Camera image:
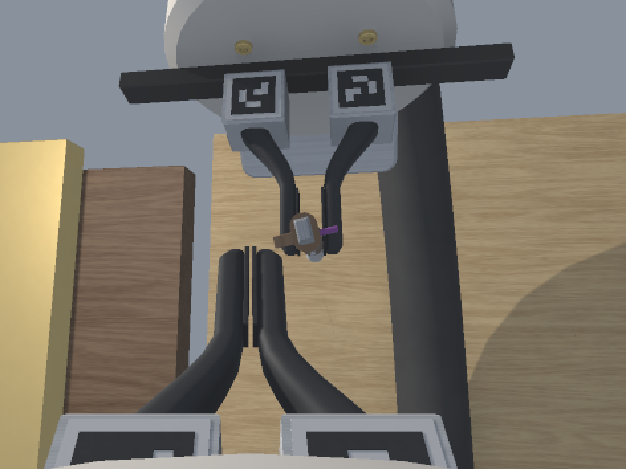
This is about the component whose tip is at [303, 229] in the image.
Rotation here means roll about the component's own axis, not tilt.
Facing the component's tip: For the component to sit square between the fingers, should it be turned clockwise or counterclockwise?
Clockwise
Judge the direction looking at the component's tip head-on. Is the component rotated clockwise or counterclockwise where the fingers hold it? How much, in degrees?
Counterclockwise, 11 degrees
